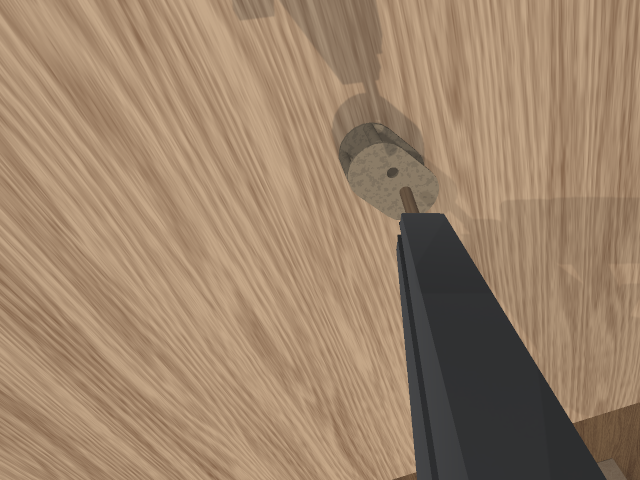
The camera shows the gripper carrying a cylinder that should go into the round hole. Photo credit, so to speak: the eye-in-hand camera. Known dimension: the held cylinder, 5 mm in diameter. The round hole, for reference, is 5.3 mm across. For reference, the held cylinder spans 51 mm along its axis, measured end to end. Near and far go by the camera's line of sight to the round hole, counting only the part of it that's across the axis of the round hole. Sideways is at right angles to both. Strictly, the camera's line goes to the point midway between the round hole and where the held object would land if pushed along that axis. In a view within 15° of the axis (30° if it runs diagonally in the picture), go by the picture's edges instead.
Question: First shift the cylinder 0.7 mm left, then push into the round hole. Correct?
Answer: Not yet. Swing the cylinder's back end 6° right, pivoting on its tip. Then make that move, and slide it straight in.
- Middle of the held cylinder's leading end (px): (405, 191)
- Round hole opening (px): (392, 172)
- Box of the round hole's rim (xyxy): [386, 167, 398, 178]
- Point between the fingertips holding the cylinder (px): (418, 229)
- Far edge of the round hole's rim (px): (395, 177)
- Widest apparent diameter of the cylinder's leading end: 12 px
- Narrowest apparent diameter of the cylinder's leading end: 10 px
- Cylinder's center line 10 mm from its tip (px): (410, 205)
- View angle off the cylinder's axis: 35°
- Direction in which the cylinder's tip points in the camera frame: [-0.04, -0.62, 0.78]
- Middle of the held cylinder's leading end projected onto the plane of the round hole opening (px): (394, 172)
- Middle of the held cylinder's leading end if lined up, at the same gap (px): (403, 192)
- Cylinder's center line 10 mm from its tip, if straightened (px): (412, 204)
